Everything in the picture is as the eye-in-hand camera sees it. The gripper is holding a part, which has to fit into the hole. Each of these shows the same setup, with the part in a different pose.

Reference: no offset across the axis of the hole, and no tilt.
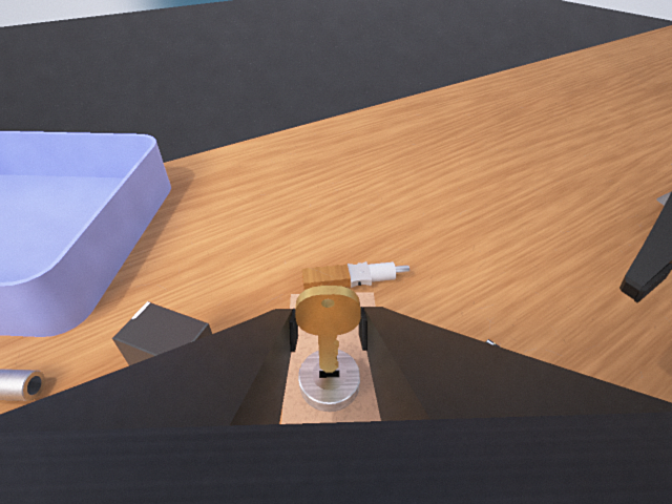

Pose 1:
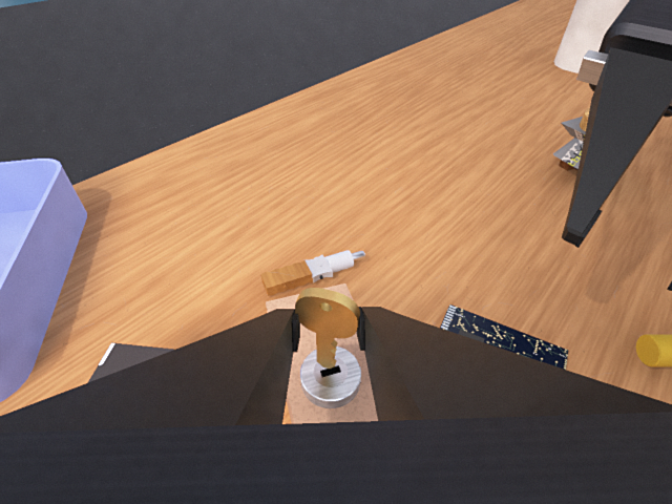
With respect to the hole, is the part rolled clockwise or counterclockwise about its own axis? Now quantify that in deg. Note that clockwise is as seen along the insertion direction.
Clockwise, 33.5 degrees
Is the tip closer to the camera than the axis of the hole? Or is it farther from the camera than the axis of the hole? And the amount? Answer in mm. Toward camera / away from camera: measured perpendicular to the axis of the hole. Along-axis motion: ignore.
Farther, 0.4 mm
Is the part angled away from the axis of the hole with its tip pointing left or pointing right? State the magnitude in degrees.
Left, 0.7 degrees
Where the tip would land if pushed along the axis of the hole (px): (327, 370)

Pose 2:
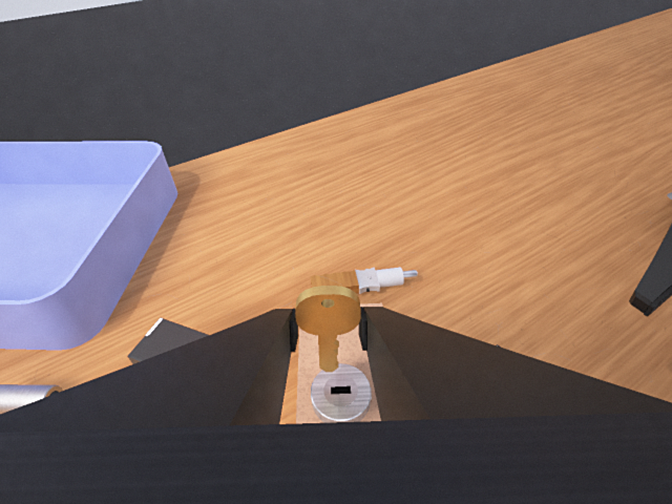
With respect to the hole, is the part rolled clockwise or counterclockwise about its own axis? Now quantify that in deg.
Clockwise, 0.2 degrees
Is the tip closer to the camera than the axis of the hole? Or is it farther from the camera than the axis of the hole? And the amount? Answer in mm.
Farther, 3.3 mm
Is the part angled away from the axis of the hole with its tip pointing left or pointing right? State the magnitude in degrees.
Left, 1.6 degrees
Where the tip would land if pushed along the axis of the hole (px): (330, 382)

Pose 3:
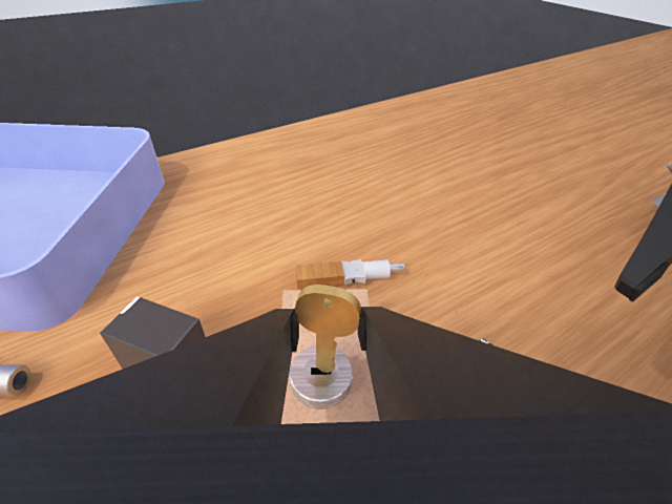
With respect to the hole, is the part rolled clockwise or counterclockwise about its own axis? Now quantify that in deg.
Clockwise, 12.3 degrees
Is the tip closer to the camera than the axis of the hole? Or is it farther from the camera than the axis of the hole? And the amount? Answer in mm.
Farther, 0.5 mm
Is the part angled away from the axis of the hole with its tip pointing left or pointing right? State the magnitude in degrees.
Left, 1.3 degrees
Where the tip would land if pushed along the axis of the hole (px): (325, 369)

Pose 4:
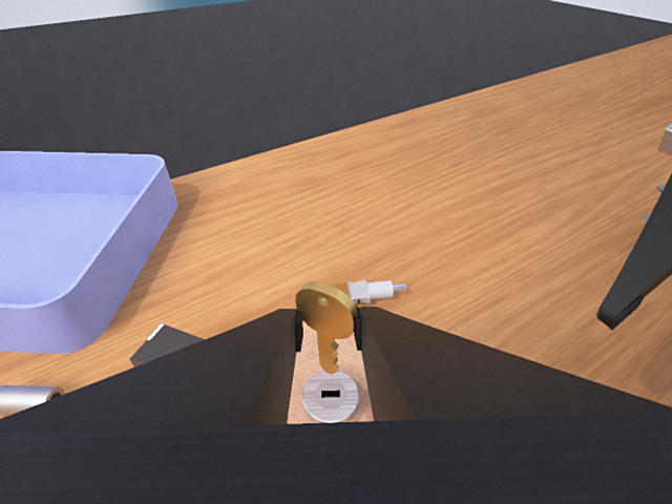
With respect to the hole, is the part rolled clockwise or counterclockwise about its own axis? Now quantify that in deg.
Clockwise, 28.5 degrees
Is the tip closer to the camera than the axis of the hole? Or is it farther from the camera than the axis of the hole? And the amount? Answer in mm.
Closer, 2.3 mm
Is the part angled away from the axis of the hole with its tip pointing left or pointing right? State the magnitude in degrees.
Right, 1.5 degrees
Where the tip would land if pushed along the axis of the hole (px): (330, 399)
